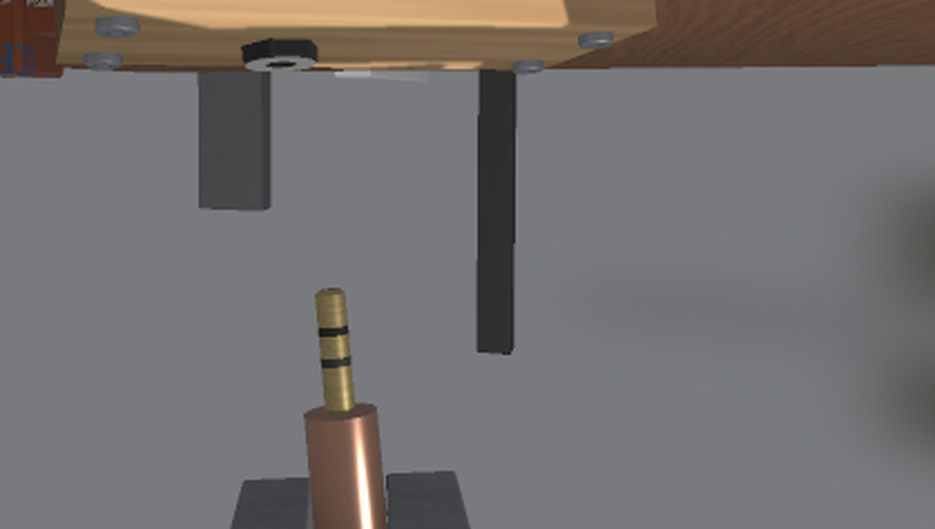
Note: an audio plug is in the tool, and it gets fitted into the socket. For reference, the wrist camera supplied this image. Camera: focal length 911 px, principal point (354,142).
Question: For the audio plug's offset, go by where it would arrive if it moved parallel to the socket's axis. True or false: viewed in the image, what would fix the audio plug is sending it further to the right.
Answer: False

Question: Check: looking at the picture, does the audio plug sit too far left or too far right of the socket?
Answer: Too far right

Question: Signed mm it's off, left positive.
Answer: -4.5 mm

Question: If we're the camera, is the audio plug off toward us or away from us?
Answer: toward us

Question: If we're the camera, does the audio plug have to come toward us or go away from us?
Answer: away from us

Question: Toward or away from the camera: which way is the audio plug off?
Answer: Toward the camera

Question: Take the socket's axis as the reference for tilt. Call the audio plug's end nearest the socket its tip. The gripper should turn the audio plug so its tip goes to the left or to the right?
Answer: So the tip goes to the right.

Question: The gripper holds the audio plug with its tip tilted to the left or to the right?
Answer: The tip is tilted to the left.

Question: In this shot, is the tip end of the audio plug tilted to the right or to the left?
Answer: It's tilted to the left.
